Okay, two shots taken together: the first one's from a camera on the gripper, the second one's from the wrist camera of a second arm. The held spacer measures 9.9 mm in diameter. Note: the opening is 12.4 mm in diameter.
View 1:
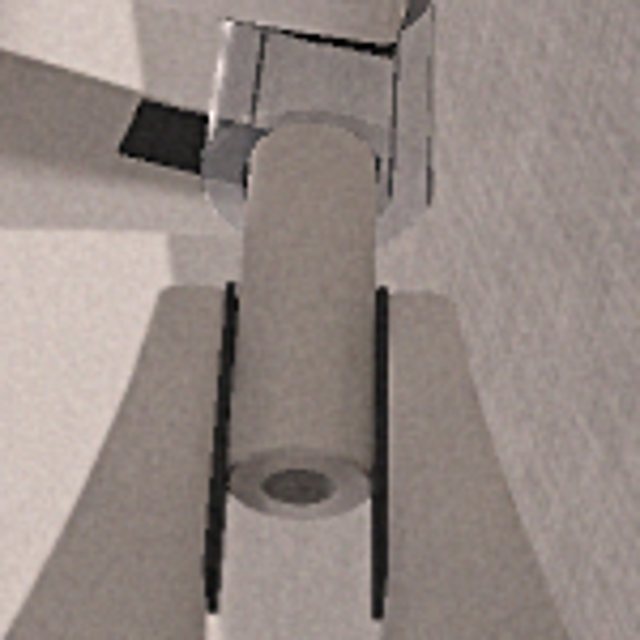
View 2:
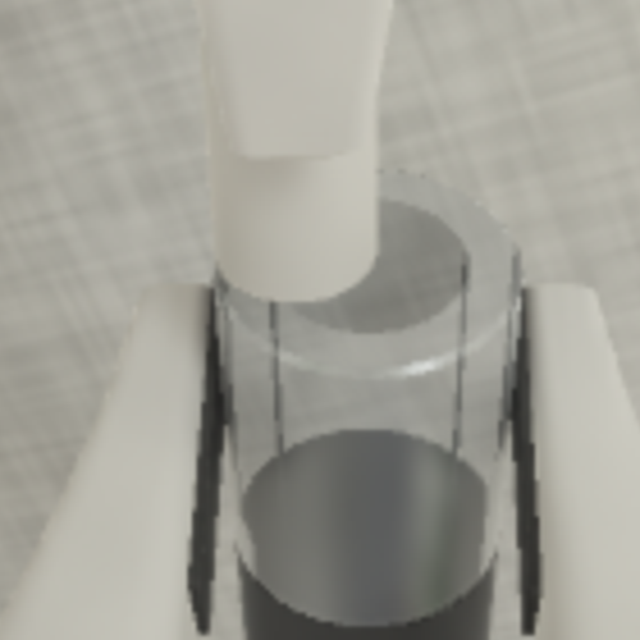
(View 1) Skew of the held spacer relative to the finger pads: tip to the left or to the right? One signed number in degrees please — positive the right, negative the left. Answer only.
0

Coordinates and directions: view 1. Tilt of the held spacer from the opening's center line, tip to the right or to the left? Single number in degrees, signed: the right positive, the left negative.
-2

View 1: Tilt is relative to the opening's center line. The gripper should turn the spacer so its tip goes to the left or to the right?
So the tip goes to the right.

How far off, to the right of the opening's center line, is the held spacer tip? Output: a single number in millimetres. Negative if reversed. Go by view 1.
-0.5

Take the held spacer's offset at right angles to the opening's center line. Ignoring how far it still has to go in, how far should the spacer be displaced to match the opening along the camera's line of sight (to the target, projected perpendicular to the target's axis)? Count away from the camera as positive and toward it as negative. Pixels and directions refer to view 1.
+4.5 mm

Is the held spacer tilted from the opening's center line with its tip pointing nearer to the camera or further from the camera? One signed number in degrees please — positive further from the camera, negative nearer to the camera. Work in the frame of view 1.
0
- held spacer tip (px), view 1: (312, 165)
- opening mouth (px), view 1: (316, 186)
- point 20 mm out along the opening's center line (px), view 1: (296, 392)
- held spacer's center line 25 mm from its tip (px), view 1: (301, 437)
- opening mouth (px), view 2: (368, 262)
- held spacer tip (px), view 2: (295, 248)
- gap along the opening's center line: 1.6 mm
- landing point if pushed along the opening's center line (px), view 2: (295, 268)
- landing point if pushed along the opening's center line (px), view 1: (314, 150)
